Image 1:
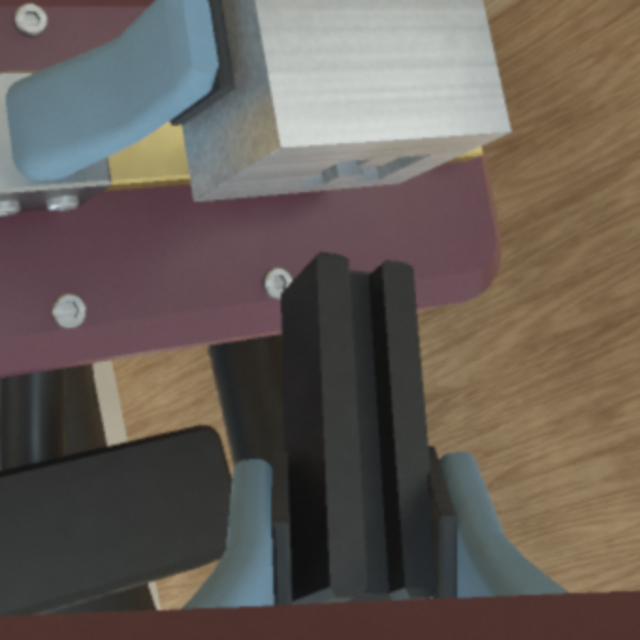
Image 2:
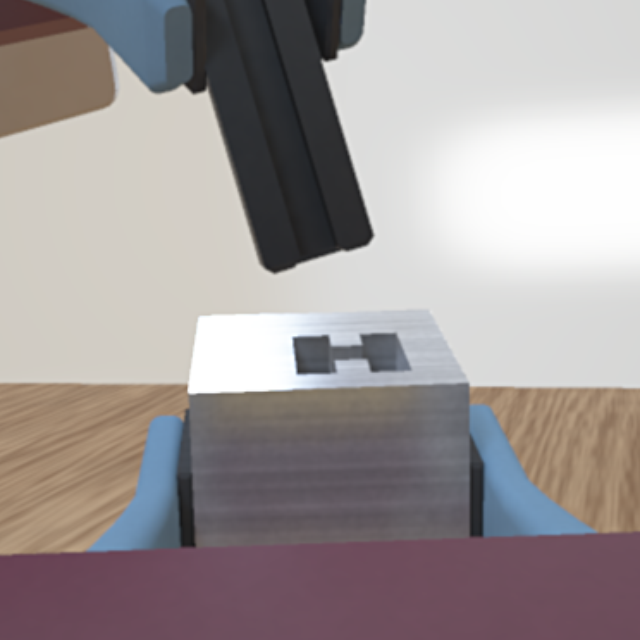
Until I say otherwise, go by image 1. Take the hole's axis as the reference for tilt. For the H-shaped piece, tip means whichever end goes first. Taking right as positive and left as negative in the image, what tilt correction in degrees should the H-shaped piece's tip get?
-7°
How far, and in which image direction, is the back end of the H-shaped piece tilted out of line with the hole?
7° to the left
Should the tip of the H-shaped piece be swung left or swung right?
It should be swung left.
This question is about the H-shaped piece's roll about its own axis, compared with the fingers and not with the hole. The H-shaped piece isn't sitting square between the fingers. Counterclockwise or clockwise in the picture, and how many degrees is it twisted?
Clockwise, 21°
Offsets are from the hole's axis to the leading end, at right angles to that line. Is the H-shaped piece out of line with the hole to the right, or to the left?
left
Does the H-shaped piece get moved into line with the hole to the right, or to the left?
right
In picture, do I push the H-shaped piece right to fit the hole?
Yes
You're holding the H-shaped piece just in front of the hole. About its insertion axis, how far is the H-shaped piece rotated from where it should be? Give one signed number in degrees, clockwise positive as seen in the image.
-4°
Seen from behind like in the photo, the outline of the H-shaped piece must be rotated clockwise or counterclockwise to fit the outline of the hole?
clockwise
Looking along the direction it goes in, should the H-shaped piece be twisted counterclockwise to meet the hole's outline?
No.
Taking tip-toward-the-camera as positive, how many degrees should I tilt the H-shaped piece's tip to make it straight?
18 degrees
